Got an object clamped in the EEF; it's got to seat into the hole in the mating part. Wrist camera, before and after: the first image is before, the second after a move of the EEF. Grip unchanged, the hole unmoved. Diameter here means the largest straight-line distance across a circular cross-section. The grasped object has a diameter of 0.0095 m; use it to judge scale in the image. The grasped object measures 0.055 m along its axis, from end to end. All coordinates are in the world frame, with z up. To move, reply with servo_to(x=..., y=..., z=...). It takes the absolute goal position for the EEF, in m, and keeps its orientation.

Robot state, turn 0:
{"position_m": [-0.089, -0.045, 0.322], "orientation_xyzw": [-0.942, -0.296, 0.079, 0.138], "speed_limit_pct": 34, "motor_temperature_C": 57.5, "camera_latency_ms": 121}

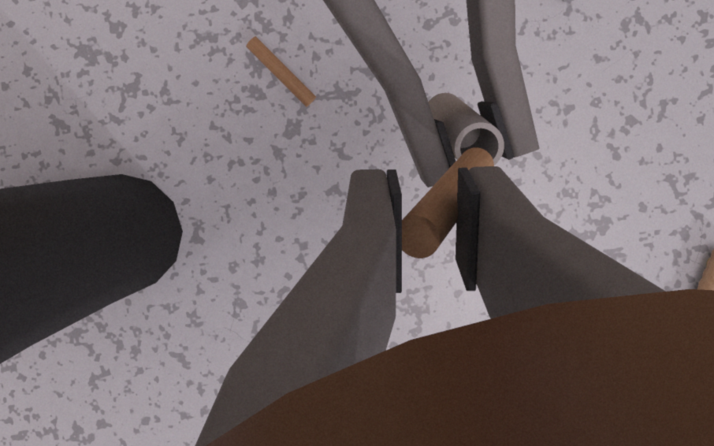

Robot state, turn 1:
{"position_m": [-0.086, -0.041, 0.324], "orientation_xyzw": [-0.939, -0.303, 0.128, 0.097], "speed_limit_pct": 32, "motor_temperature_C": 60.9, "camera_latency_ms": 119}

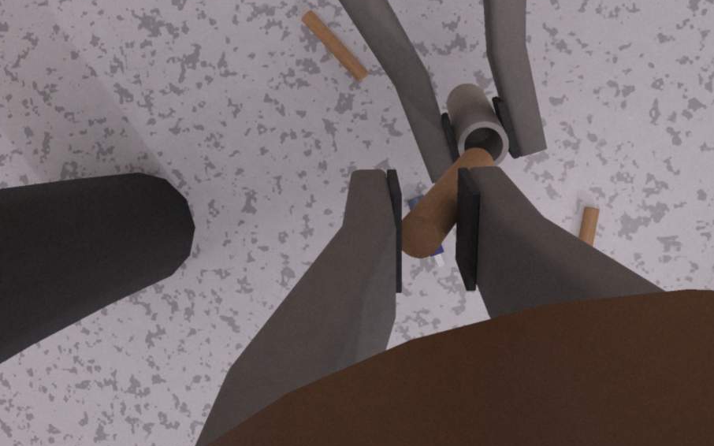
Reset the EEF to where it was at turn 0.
servo_to(x=-0.089, y=-0.045, z=0.322)
